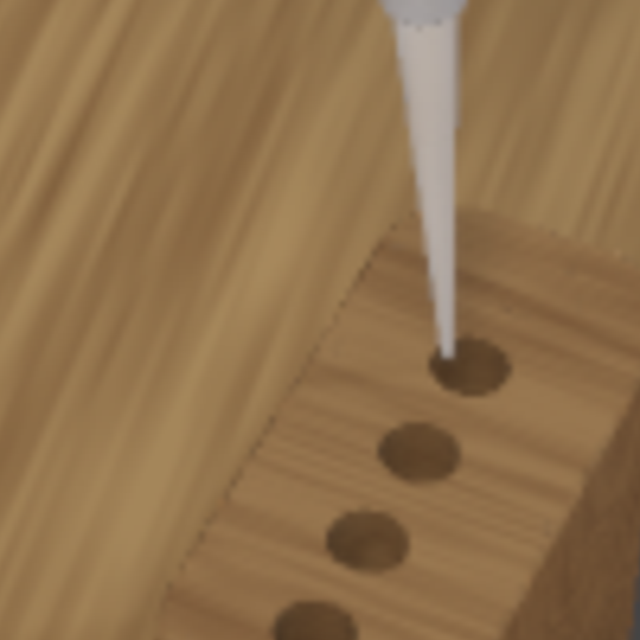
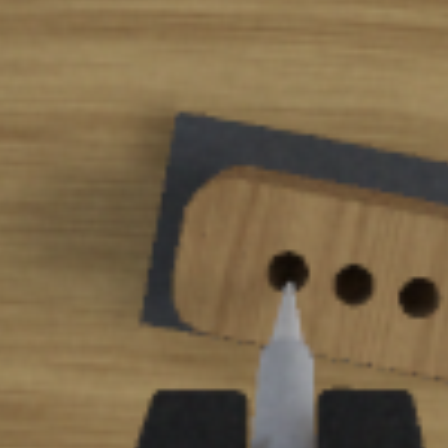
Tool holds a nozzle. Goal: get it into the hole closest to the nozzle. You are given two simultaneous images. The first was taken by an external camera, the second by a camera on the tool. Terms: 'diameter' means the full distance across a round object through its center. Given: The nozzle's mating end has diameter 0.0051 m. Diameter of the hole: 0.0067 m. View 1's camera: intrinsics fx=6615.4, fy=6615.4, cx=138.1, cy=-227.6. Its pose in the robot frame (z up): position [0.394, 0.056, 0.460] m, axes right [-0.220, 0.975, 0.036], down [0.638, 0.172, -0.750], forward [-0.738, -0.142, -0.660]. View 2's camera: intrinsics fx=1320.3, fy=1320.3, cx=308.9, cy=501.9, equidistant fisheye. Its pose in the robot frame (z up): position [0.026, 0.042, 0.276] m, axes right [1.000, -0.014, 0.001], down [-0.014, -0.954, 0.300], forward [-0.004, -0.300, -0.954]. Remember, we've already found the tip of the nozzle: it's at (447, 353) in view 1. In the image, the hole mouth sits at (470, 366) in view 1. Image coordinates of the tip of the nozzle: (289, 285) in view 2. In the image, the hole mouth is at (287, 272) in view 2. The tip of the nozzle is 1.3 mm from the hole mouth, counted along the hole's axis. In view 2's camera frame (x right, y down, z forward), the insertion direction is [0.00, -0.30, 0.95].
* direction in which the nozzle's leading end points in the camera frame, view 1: [0.08, 0.76, 0.64]
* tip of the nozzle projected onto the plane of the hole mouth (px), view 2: (289, 284)

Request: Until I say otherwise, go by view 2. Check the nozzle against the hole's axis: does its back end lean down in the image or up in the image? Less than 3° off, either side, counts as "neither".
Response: down

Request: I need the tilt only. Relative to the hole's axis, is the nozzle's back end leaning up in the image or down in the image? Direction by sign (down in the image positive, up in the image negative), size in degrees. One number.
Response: 7
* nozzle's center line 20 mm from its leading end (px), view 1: (435, 174)

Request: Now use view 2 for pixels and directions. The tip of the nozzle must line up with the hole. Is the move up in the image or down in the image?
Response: up
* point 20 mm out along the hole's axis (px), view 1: (487, 192)
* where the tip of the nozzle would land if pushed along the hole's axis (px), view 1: (446, 364)
